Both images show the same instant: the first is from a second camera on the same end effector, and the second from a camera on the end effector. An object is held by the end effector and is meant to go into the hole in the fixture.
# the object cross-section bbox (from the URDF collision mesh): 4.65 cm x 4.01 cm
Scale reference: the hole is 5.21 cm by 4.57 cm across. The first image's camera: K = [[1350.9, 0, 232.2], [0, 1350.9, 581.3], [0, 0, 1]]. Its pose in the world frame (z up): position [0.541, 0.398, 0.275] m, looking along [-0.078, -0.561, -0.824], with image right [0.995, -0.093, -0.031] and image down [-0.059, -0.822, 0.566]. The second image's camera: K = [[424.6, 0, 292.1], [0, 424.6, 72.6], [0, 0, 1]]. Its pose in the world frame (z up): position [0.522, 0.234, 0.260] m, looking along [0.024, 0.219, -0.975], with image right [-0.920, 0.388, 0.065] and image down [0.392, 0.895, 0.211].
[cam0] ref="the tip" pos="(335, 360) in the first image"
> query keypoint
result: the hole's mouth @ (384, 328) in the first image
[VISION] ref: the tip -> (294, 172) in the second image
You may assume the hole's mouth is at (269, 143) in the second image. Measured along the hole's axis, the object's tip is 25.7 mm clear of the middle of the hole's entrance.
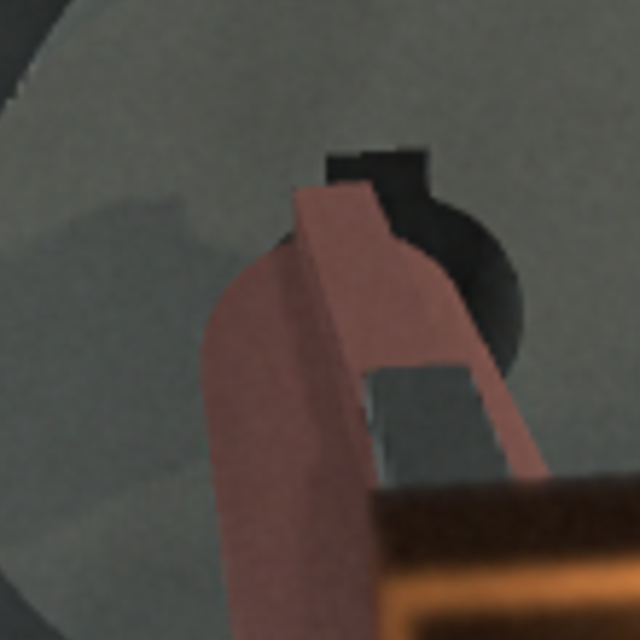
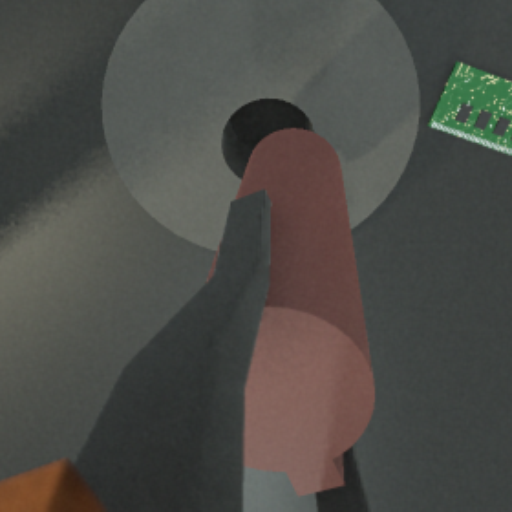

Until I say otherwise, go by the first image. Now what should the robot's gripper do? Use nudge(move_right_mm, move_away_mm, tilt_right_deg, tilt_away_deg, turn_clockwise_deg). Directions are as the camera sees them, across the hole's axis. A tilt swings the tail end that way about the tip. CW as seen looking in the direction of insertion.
nudge(8.0, 7.5, -6, -3, -1)
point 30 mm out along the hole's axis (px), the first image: (396, 412)
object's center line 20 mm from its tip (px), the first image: (356, 428)
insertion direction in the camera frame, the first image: [0.03, -0.57, 0.82]
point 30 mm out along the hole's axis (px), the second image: (269, 170)
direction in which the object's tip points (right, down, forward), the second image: [0.05, -0.21, 0.98]
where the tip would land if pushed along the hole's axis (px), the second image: (290, 149)
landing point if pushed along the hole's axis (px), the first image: (330, 292)
